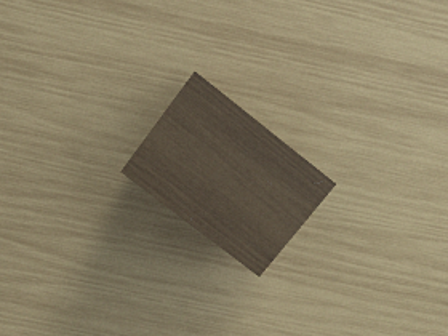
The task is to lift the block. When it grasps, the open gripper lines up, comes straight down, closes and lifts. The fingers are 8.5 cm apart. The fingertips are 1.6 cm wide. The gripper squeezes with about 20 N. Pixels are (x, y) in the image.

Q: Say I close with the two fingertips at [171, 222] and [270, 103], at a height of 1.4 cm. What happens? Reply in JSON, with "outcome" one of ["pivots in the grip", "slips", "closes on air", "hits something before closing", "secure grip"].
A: {"outcome": "secure grip"}
